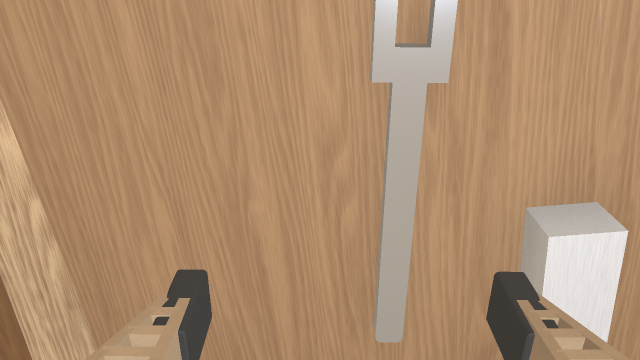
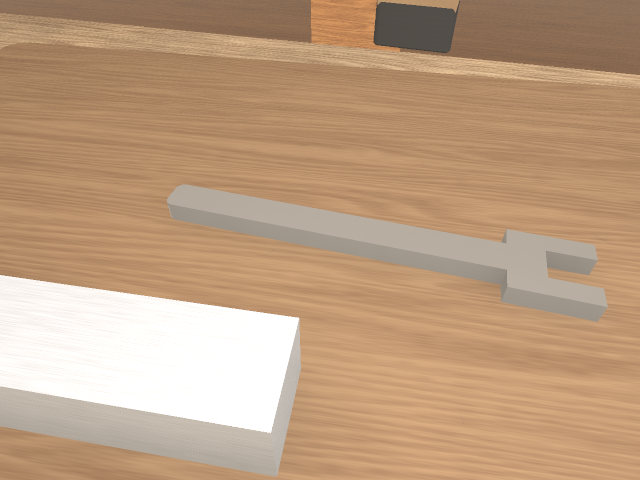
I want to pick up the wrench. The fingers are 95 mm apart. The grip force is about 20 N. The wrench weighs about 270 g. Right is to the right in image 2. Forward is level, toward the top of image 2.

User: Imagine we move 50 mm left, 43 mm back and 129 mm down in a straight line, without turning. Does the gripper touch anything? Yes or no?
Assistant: Yes
